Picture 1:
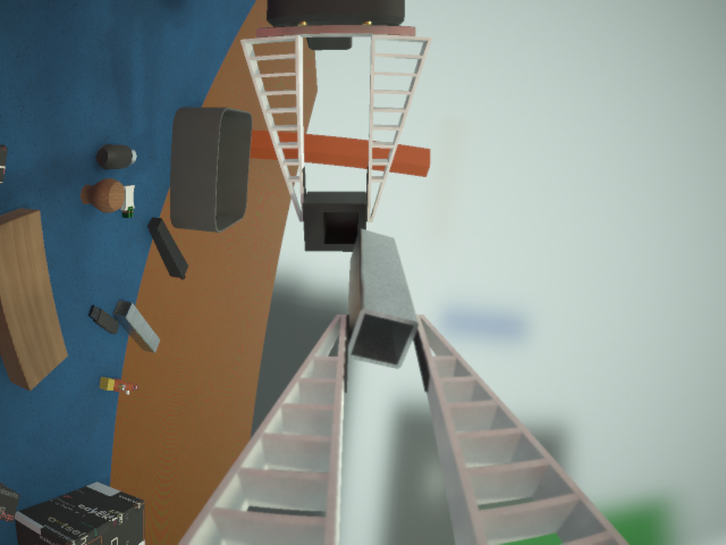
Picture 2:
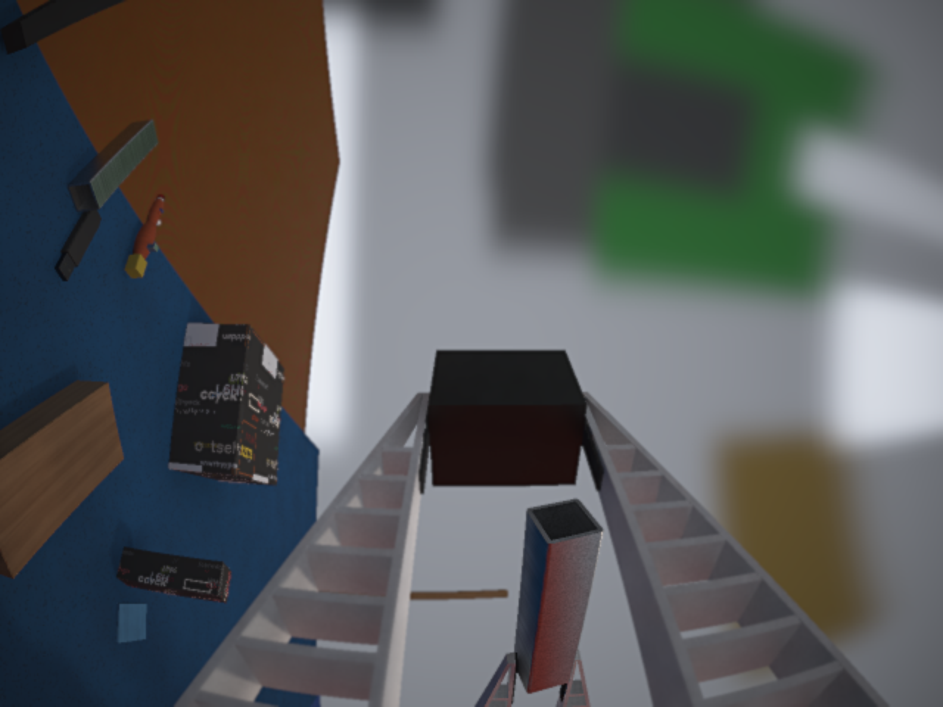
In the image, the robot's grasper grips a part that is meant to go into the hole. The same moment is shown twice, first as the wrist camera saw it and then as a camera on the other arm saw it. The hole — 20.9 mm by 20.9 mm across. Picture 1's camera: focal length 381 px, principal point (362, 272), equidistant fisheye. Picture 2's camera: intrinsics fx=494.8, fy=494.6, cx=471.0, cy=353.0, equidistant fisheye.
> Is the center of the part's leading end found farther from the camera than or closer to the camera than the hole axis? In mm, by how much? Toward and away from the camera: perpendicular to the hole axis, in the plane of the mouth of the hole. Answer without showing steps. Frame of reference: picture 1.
0 mm
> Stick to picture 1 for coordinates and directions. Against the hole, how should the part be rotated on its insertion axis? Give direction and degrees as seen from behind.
Anticlockwise 16°
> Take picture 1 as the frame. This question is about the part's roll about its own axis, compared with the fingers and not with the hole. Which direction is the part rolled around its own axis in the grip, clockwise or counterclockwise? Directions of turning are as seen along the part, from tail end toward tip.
clockwise
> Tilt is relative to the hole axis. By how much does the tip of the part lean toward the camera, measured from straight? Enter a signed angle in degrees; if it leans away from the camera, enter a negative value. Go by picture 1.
-6°
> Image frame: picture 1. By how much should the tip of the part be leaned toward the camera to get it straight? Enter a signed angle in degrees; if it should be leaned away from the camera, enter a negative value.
6°
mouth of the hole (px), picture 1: (340, 228)
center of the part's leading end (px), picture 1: (372, 250)
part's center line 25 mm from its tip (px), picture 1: (374, 268)
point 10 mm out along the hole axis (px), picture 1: (340, 235)
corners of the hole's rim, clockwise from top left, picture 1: (323, 212), (358, 212), (357, 244), (324, 244)
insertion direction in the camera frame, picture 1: [-0.02, -0.49, 0.87]
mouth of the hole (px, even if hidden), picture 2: (514, 452)
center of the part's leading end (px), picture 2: (564, 519)
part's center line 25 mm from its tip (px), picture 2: (556, 573)
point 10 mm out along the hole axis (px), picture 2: (512, 478)
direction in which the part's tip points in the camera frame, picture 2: [0.00, -0.95, -0.32]
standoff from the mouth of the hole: 29 mm
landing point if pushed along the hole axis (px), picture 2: (574, 450)
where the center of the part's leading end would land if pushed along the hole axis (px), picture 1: (370, 229)
